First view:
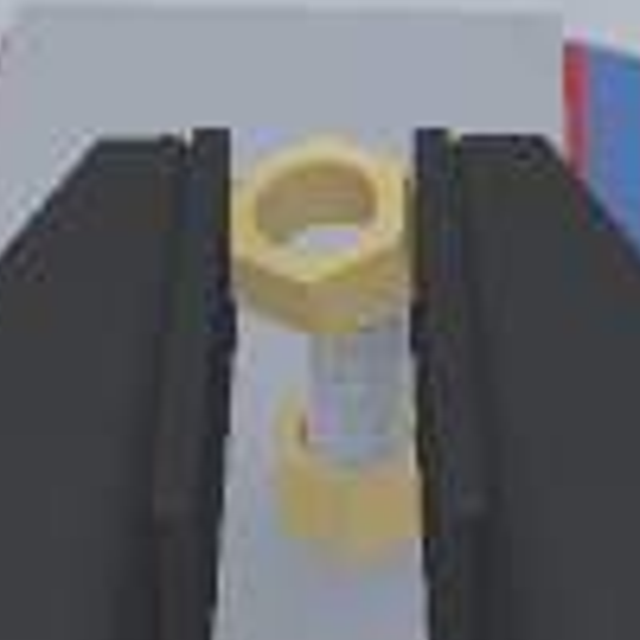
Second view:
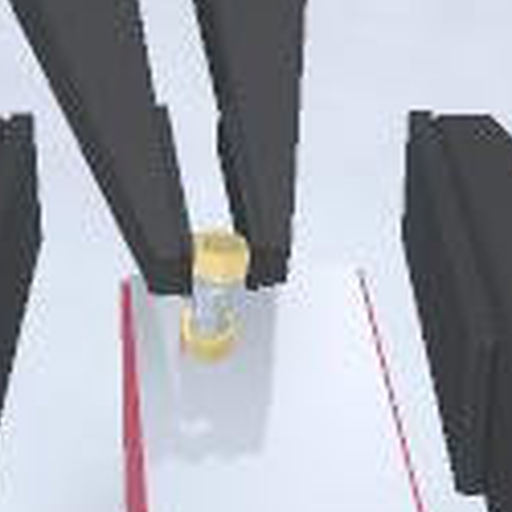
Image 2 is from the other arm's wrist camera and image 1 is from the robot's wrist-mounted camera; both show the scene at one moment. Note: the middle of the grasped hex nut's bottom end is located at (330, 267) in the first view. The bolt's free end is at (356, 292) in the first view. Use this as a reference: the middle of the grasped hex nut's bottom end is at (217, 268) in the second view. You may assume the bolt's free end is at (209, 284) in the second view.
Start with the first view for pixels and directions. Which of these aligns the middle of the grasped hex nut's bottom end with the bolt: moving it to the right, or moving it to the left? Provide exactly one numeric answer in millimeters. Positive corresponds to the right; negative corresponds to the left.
1

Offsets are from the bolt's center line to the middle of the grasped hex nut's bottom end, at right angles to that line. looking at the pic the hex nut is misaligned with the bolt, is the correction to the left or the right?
to the right

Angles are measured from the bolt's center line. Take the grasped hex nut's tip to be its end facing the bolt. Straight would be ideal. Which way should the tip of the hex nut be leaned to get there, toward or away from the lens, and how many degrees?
Toward the lens, 13°

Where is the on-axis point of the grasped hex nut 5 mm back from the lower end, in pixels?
(315, 207)

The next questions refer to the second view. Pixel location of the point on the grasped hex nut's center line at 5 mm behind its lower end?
(221, 244)

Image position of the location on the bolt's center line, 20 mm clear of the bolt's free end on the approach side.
(213, 201)

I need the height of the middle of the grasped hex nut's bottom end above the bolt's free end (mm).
3

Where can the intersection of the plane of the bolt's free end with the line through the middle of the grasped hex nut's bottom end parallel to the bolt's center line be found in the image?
(217, 279)

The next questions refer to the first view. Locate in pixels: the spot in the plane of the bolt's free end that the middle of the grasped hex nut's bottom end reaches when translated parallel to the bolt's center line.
(330, 304)

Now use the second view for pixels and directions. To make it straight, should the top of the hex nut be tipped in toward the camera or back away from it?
It should be tipped 14 degrees in toward the camera.
